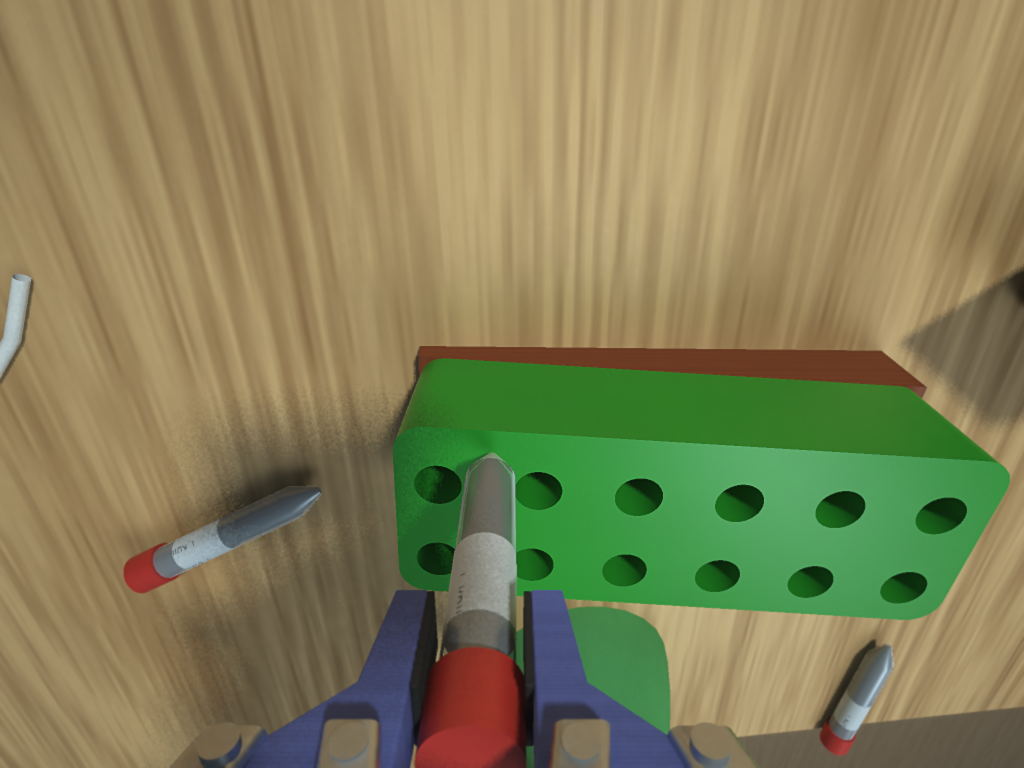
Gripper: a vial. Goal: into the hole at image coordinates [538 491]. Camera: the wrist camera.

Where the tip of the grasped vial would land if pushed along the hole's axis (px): (492, 452)
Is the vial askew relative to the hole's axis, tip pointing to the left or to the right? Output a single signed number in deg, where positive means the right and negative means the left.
-1.5
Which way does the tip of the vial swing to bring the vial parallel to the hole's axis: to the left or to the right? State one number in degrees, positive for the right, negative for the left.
1.5
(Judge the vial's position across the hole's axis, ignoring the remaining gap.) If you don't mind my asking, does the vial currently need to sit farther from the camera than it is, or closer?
farther
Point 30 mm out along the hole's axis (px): (539, 574)
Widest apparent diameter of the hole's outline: 48 px
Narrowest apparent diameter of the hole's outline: 38 px
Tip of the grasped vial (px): (491, 457)
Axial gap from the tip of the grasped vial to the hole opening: 2.5 mm
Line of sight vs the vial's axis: 29.5°
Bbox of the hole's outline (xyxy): [514, 472, 562, 509]
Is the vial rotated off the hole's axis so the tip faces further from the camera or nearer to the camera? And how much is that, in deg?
6.2° further
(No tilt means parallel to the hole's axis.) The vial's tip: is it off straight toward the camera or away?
Away, by 6.2°.
